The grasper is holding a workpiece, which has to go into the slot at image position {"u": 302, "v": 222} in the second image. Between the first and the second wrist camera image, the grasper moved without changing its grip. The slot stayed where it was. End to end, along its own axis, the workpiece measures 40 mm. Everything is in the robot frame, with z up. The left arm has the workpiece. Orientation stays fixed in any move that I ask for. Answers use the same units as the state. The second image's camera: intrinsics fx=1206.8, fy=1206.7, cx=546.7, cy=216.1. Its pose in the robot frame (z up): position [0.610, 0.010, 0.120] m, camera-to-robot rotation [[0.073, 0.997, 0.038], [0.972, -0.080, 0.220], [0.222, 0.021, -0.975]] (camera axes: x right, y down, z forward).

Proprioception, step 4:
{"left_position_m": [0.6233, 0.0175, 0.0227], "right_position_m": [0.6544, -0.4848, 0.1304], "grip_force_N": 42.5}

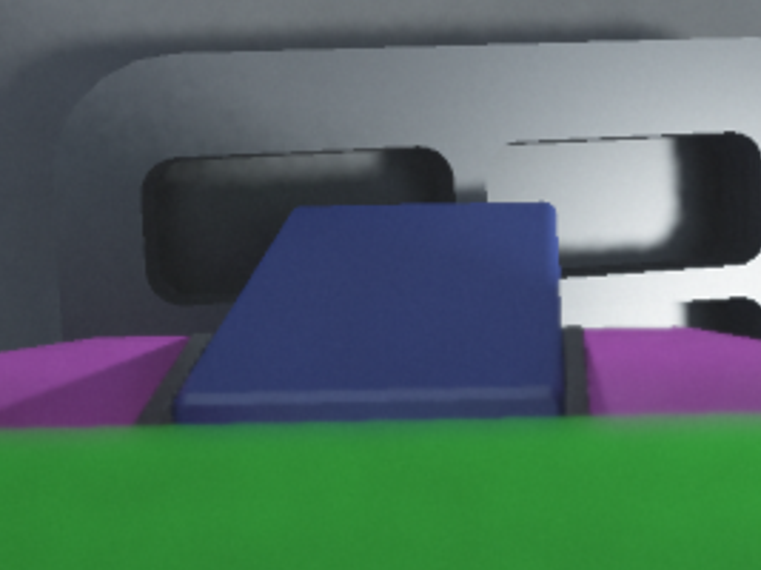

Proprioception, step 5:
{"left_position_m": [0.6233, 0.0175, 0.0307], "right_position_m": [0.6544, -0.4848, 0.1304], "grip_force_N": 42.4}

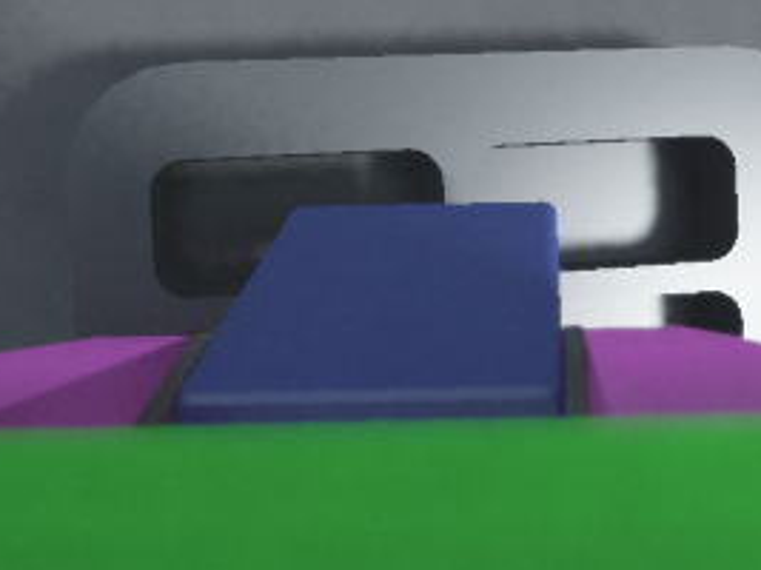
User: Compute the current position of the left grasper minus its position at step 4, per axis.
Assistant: [0.0000, 0.0000, 0.0080]
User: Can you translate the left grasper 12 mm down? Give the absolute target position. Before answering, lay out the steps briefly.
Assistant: Now at [0.6233, 0.0175, 0.0307]
Move by [0.0000, 0.0000, -0.0120]
x: 0.6233 + 0.0000 = 0.6233
y: 0.0175 + 0.0000 = 0.0175
z: 0.0307 - 0.0120 = 0.0187
So: [0.6233, 0.0175, 0.0187]
